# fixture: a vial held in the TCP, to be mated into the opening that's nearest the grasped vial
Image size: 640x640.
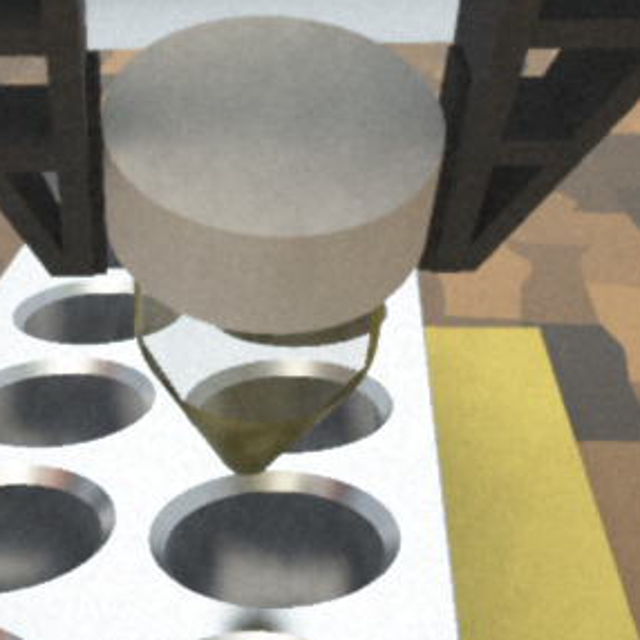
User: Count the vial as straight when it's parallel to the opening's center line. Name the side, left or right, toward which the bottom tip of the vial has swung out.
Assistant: left
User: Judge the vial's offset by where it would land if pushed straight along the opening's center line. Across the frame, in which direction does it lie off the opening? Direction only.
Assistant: left
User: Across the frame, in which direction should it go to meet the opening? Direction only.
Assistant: right
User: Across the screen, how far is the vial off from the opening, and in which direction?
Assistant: 2.9 mm to the left
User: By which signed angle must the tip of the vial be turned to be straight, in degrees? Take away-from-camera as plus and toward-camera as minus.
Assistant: -26°
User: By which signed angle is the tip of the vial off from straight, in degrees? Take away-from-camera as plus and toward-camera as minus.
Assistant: +26°
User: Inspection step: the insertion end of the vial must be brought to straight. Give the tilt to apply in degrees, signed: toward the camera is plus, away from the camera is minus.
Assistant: 26°
